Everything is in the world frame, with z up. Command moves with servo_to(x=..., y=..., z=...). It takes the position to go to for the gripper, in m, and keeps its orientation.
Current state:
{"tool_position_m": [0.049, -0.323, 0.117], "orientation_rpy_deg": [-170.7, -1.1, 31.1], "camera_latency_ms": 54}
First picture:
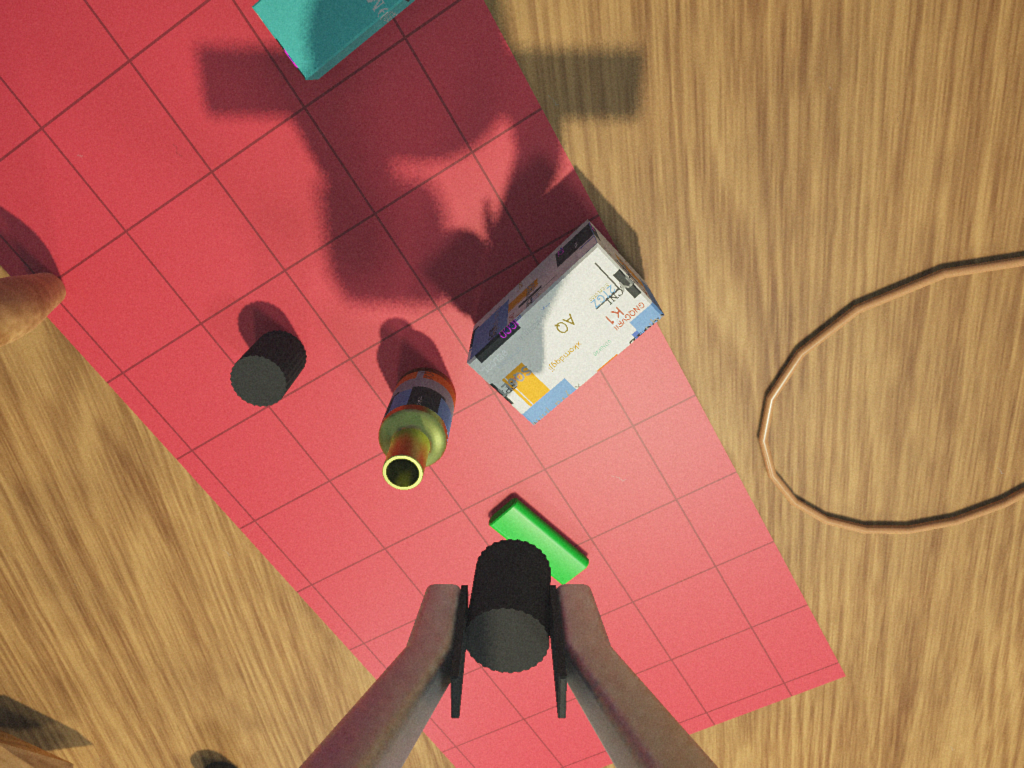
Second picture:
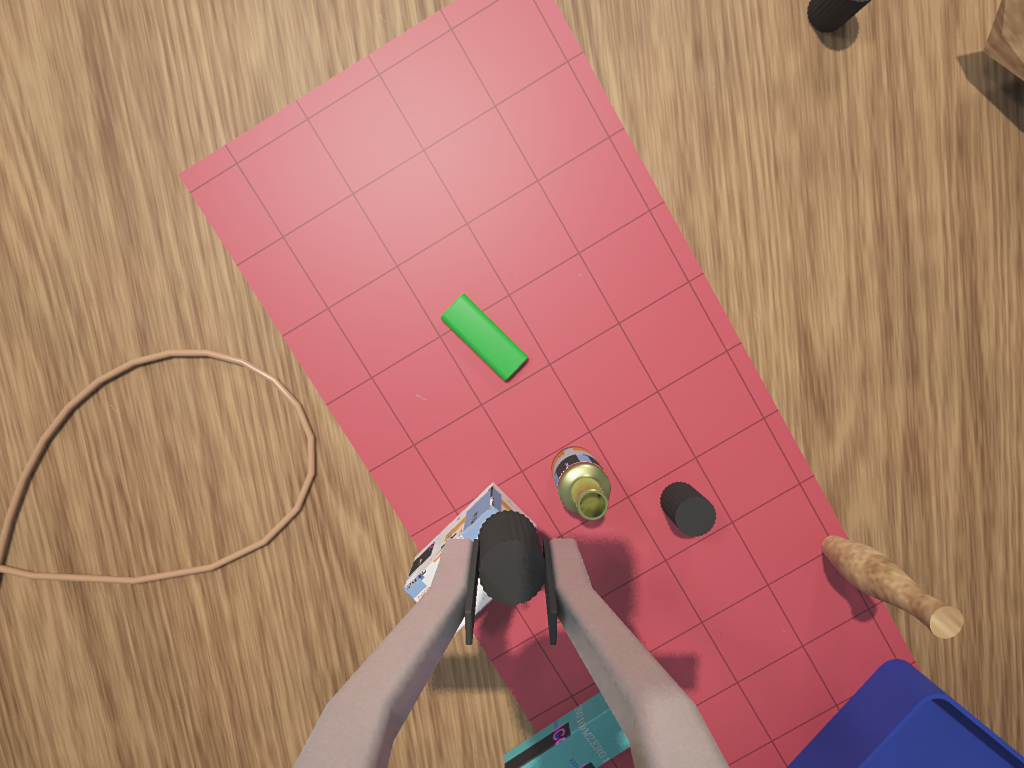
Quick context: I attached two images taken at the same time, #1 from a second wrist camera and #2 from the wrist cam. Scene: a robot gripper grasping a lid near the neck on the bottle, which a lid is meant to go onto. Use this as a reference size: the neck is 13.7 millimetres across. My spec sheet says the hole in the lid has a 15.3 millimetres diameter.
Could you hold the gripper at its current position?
servo_to(x=0.049, y=-0.323, z=0.117)

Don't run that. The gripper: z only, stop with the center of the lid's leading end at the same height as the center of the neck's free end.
servo_to(x=0.049, y=-0.323, z=0.073)

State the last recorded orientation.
[-170.7, -1.1, 31.1]
